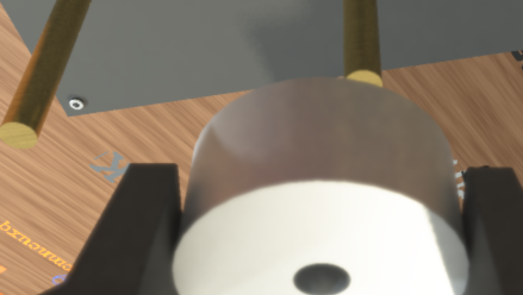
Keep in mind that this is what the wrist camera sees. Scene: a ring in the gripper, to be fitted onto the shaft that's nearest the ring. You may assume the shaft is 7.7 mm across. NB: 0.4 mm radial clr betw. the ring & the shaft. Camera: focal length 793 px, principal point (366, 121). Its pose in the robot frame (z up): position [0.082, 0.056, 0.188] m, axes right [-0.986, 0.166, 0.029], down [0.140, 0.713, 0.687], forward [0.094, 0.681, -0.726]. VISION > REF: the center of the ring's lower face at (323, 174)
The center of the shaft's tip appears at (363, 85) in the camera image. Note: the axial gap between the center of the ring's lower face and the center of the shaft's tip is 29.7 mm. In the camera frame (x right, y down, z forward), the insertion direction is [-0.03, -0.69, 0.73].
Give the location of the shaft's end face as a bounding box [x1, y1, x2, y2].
[343, 70, 382, 99]
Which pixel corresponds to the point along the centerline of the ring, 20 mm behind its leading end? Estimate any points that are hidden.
(322, 274)
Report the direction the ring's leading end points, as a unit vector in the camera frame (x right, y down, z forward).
[-0.03, -0.69, 0.73]
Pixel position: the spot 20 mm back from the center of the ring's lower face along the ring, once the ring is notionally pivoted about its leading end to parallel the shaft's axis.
(322, 274)
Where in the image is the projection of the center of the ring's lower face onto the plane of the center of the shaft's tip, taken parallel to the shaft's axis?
(325, 61)
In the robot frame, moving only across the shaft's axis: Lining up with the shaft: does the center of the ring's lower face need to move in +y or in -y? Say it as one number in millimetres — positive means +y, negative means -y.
+7
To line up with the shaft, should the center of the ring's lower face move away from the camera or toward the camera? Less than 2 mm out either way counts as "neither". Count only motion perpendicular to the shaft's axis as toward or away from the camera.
away
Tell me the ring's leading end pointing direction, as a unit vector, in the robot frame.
[0.00, 0.00, -1.00]
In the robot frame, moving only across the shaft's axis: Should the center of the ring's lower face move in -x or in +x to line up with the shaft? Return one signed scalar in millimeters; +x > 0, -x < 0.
-6
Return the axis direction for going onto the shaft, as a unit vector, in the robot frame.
[0.00, 0.00, -1.00]
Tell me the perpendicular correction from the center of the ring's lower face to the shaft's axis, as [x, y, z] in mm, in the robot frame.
[-6.1, 7.4, 0.0]
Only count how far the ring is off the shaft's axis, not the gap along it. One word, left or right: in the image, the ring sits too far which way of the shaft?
left
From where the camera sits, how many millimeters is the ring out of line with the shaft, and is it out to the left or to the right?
7 mm, to the left
